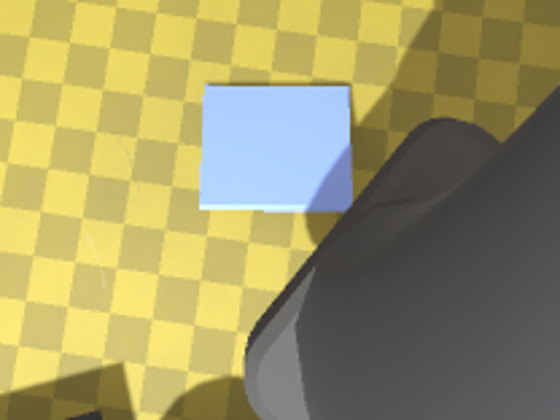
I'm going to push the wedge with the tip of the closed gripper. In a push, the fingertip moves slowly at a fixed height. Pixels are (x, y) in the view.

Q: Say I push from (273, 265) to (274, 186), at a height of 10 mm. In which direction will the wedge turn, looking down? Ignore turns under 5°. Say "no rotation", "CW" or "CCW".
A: no rotation
